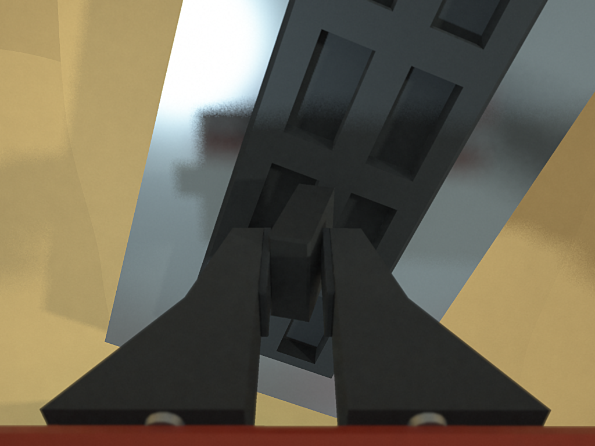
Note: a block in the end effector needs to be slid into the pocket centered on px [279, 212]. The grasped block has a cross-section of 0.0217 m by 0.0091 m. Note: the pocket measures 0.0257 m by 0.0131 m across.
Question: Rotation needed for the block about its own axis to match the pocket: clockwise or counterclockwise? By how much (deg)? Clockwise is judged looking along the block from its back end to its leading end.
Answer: clockwise, 20°
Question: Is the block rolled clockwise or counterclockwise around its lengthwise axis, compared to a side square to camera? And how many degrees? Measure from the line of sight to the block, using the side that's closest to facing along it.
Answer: counterclockwise, 20°
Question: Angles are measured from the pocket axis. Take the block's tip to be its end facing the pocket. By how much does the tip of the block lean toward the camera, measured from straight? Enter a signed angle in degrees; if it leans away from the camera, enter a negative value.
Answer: 2°
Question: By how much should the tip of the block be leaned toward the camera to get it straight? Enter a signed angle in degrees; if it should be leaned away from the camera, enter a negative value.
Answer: -2°
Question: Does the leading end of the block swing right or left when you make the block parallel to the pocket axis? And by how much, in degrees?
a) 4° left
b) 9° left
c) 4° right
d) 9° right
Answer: b
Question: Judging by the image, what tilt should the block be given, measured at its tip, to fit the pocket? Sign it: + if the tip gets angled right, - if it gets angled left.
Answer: -9°
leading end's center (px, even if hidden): [316, 222]
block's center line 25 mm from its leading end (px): [291, 276]
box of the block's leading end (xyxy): [301, 185, 332, 257]
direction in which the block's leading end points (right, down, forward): [0.25, -0.48, 0.84]
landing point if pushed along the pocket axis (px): [316, 215]
